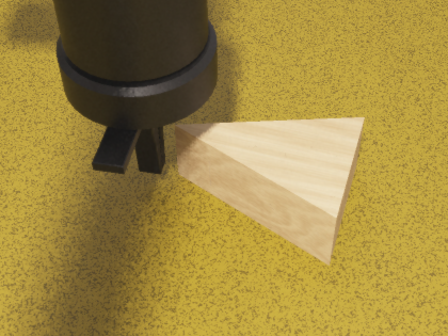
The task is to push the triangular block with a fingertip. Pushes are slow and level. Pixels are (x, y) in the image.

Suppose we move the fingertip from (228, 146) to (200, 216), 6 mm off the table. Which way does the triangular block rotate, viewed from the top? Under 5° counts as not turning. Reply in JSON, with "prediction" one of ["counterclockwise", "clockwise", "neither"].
{"prediction": "counterclockwise"}
